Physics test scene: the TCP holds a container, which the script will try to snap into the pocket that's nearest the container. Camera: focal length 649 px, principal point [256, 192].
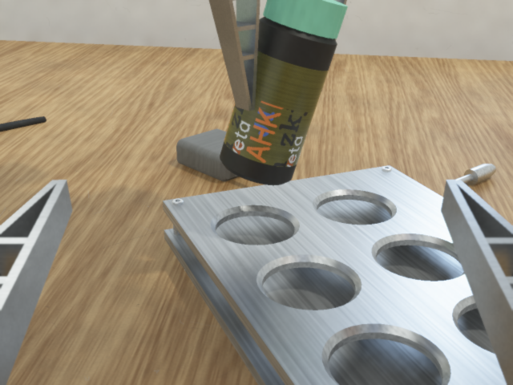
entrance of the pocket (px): [255, 223]
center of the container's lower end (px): [254, 171]
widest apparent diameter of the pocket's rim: 80 px
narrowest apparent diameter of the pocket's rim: 36 px
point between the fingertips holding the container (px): [280, 99]
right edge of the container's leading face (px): [285, 179]
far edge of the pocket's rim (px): [255, 207]
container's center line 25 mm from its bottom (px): [272, 113]
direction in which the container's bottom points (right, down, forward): [-0.29, 0.89, 0.35]
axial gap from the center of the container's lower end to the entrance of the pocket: 24.5 mm
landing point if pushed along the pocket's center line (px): [253, 225]
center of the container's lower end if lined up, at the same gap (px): [256, 170]
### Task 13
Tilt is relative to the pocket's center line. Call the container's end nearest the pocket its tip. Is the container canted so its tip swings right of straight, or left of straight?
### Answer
Left
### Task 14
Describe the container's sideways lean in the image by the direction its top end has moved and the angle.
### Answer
Right, 15.6°
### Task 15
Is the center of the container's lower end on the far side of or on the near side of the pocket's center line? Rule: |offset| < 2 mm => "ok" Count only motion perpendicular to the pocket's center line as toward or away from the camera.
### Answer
ok
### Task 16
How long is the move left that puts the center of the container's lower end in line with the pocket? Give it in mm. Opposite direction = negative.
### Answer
-0.6
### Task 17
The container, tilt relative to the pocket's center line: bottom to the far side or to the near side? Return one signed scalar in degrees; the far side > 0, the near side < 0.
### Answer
-2.7
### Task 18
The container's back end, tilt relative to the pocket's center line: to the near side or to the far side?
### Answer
far side
